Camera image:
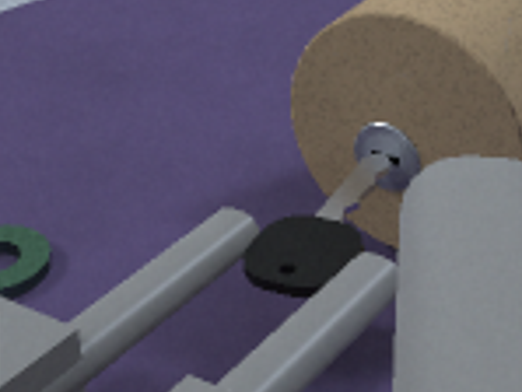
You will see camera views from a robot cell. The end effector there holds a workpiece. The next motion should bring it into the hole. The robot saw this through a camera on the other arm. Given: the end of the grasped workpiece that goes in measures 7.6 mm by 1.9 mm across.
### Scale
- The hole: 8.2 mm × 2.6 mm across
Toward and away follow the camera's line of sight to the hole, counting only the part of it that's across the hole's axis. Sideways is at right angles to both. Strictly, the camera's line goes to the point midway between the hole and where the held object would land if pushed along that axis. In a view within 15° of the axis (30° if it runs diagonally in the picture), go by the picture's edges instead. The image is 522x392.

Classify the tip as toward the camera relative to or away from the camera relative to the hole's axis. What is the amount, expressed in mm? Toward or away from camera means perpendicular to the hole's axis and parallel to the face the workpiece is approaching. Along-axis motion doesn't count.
0 mm
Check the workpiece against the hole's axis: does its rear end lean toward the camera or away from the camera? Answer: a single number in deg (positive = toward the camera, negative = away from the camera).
+1
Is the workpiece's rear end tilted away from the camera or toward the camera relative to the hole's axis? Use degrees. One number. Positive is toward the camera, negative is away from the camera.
+1
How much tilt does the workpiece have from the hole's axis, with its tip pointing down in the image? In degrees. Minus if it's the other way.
-6
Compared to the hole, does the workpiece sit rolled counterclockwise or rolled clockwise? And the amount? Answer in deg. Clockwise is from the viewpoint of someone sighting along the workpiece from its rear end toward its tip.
Can't tell exactly from this view: probably between 5° clockwise and 32° counterclockwise. I'd look again from closer, or from another side.
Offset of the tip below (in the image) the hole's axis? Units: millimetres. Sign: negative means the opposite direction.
-1
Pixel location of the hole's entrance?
(385,158)
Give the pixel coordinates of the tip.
(382,157)
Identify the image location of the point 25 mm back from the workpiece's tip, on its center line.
(339,211)
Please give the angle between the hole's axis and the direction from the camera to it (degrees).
42
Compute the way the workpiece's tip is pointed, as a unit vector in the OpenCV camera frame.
[0.43, -0.39, 0.82]
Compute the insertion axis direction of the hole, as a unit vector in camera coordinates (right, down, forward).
[0.51, -0.33, 0.79]
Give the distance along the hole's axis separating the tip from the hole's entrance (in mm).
0
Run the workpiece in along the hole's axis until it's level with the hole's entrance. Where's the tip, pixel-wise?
(383,156)
